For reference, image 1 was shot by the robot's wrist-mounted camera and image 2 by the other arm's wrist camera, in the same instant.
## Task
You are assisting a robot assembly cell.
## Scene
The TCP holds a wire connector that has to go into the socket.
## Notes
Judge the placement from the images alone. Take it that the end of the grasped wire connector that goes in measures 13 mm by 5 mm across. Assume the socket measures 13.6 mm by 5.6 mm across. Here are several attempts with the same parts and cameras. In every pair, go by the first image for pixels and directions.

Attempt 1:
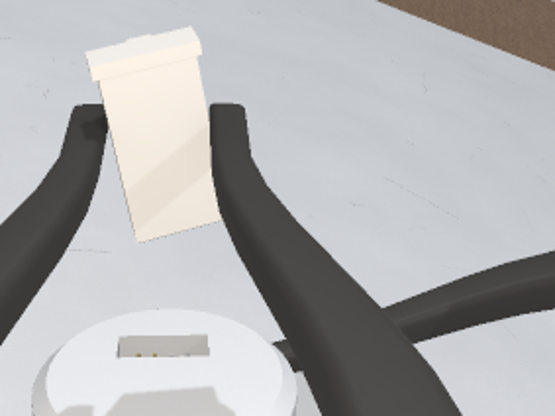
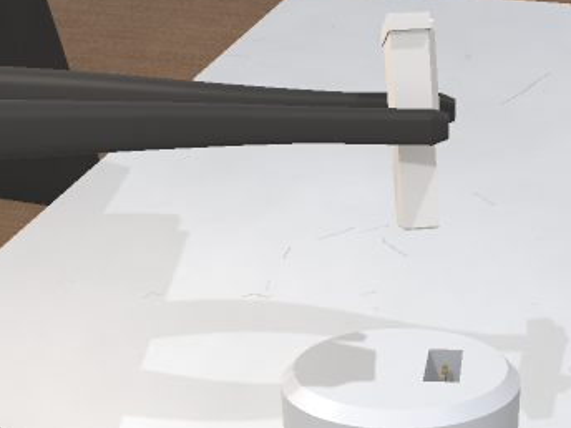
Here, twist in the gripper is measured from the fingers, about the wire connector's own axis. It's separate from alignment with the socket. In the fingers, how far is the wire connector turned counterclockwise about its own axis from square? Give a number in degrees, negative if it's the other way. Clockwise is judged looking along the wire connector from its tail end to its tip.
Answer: 11

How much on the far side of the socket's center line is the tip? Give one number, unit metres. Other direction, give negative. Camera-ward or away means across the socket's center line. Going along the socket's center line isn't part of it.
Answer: -0.0039

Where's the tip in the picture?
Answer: x=179, y=223

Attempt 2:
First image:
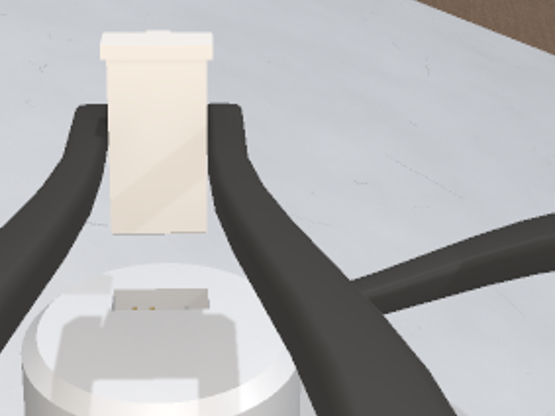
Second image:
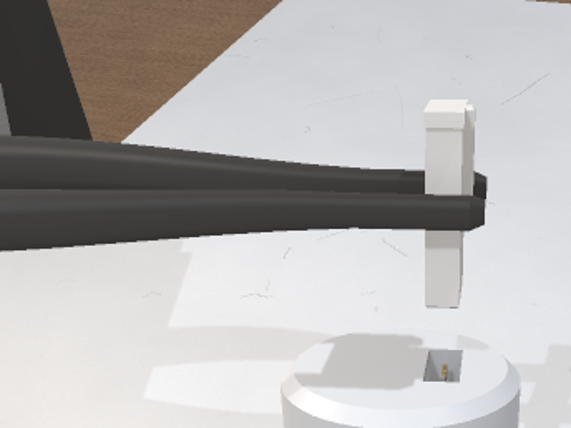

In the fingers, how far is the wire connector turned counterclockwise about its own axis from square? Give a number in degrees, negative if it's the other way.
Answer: 0

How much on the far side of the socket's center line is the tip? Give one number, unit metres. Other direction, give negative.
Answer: 0.0000

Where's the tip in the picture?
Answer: x=159, y=226

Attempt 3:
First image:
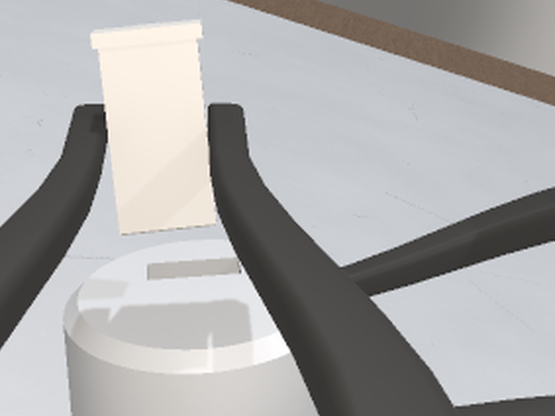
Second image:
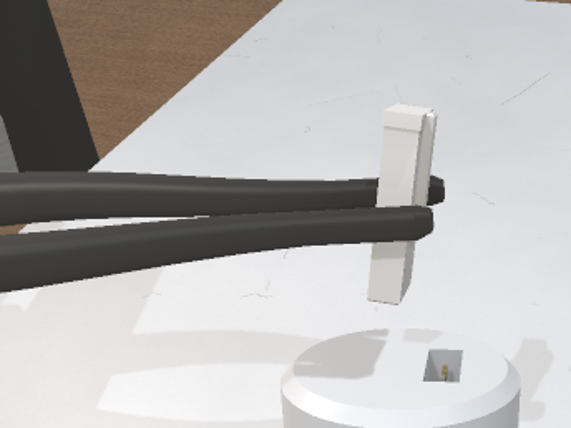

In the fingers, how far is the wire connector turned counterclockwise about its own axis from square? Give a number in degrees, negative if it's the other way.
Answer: -1

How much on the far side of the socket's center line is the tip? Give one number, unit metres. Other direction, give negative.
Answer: -0.0089

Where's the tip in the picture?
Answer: x=168, y=225

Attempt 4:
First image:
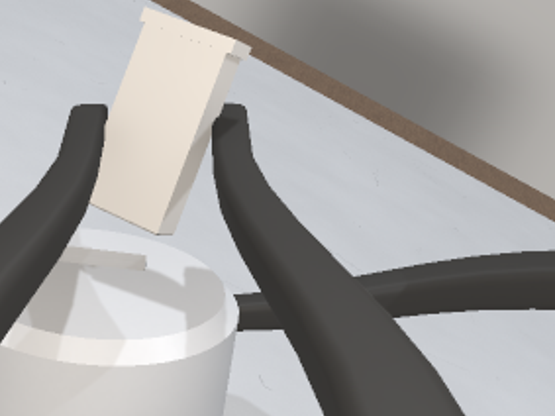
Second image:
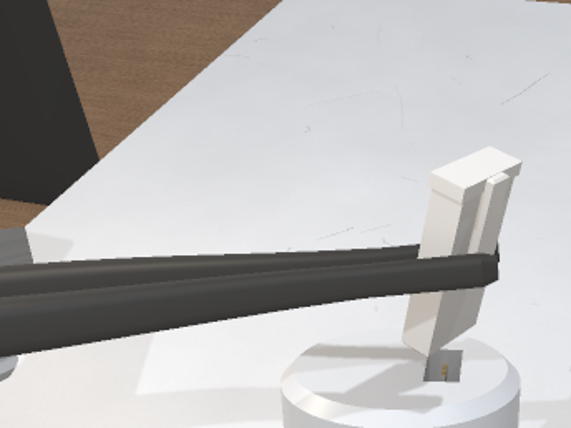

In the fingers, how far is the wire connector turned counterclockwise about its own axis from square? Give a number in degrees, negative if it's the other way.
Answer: -27

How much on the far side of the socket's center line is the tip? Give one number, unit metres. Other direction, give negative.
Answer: -0.0007

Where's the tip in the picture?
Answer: x=124, y=217
